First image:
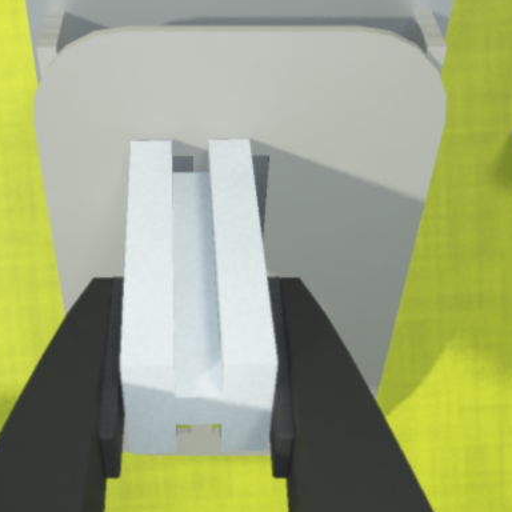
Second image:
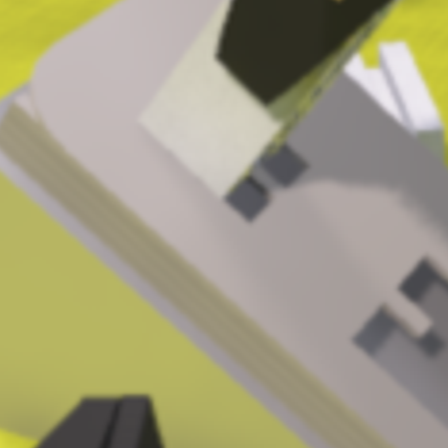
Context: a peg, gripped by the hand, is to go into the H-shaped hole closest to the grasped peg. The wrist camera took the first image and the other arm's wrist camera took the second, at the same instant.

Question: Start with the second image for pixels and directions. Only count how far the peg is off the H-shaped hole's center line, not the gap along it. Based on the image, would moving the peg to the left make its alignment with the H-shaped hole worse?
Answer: Yes
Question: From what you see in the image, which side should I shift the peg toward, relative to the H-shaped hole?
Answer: The right
